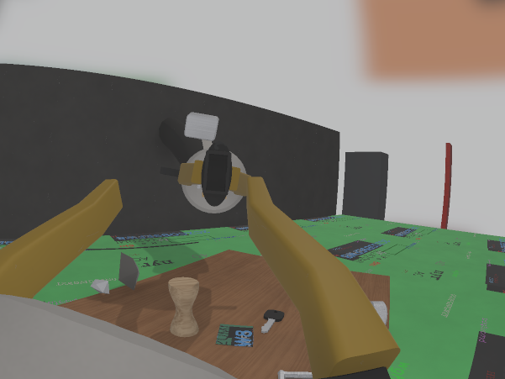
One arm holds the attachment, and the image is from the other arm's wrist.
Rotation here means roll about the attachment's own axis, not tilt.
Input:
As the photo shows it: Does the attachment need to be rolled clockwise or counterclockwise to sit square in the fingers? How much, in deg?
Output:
6 degrees clockwise
